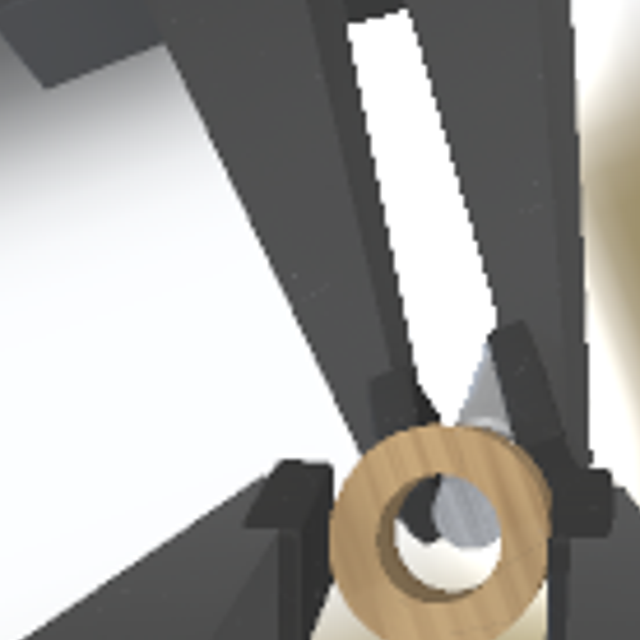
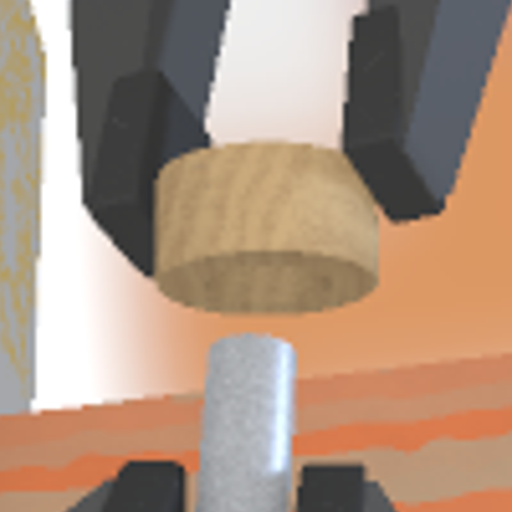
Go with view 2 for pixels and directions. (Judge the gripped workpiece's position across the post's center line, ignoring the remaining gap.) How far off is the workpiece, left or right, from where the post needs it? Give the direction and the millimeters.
1.2 mm right
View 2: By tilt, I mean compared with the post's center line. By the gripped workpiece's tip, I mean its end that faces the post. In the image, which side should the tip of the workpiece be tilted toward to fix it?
Left
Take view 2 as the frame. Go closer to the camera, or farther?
Farther.
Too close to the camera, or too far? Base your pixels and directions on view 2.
Too close.
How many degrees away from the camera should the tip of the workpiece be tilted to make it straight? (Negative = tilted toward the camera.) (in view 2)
-13°
